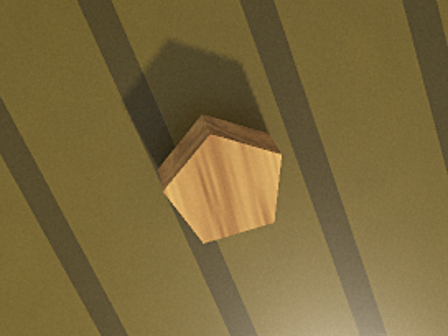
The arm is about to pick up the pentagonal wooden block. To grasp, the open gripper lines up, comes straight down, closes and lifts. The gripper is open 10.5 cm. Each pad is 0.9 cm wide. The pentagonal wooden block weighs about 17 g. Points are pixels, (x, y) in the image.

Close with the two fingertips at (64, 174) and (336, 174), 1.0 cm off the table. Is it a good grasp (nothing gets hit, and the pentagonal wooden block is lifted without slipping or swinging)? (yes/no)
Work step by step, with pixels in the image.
Way in: clear.
The fingers overlap it by 1.2 cm from their tips.
Width at the pads: 4.3 cm
Once gripped, the pads press on it head-on.
Weight: about 17 g
Center of mass: (221, 178), 0.2 cm horizontally from the middle of where it's gripped
The pads can hold that.
Answer: yes
